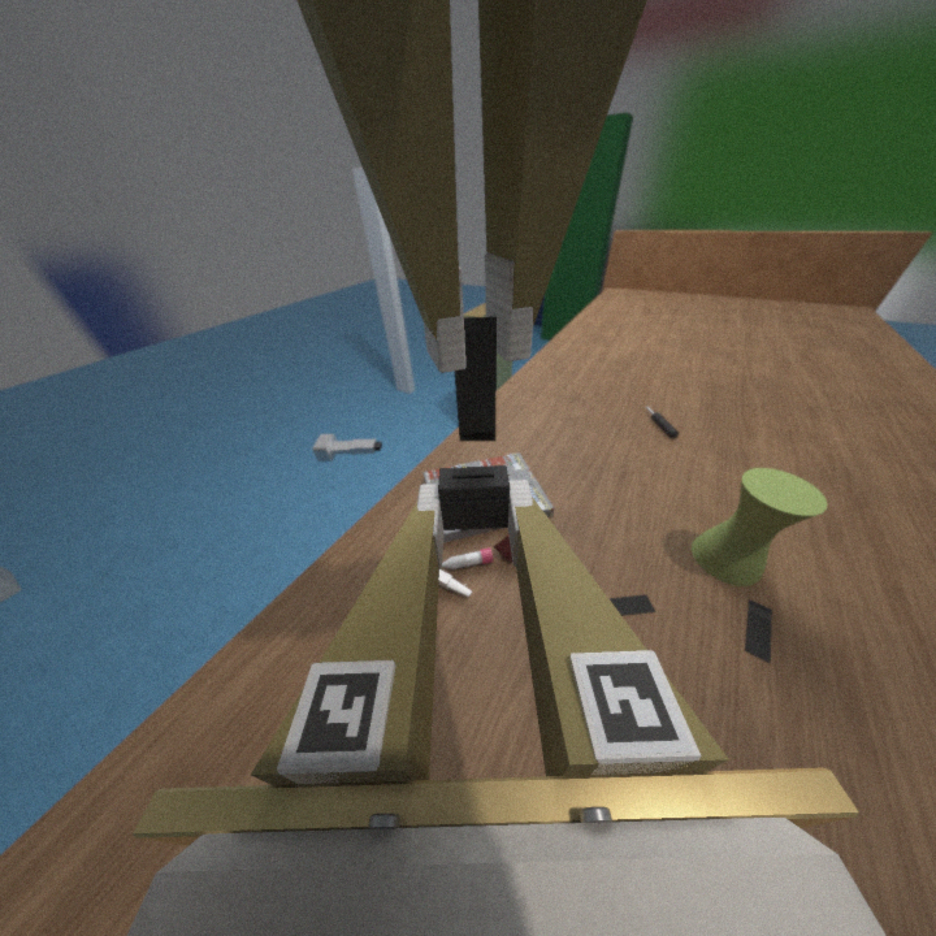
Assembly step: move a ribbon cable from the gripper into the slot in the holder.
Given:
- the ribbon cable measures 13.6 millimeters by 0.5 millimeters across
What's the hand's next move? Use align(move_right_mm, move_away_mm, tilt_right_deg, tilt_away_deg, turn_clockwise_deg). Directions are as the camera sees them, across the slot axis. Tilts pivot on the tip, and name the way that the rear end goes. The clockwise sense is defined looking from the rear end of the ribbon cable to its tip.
align(-2.1, -12.6, 0, -3, -6)
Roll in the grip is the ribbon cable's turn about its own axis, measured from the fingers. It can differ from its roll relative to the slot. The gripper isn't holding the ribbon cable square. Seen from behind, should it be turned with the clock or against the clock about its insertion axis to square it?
It should be turned against the clock.
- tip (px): (477, 440)
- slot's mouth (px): (473, 476)
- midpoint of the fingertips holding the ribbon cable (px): (476, 354)
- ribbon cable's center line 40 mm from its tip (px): (473, 327)
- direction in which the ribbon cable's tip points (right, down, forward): [0.05, 0.79, 0.61]
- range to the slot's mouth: 11.5 cm
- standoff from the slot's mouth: 7 mm
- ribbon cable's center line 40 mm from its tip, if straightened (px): (474, 329)
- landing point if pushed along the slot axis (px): (478, 454)
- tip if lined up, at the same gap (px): (472, 462)
